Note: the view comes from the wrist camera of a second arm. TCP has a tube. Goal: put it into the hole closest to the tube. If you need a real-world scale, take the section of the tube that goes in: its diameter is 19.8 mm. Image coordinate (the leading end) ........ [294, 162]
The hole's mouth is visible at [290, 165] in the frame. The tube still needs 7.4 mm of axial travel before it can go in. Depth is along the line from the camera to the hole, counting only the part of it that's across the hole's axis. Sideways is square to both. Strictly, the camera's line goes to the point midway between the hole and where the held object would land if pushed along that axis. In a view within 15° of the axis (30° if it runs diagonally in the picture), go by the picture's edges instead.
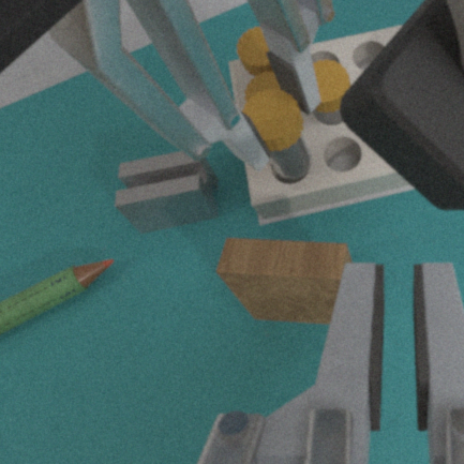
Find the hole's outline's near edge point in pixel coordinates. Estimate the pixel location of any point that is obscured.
[298, 181]
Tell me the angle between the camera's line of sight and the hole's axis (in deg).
26
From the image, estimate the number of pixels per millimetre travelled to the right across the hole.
1.9
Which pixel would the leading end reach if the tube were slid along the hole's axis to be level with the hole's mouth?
[296, 167]
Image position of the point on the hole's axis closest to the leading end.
[287, 160]
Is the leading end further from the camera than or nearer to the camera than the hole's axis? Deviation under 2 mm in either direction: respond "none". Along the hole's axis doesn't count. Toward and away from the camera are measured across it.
nearer
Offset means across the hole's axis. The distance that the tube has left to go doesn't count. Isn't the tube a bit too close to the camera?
Yes
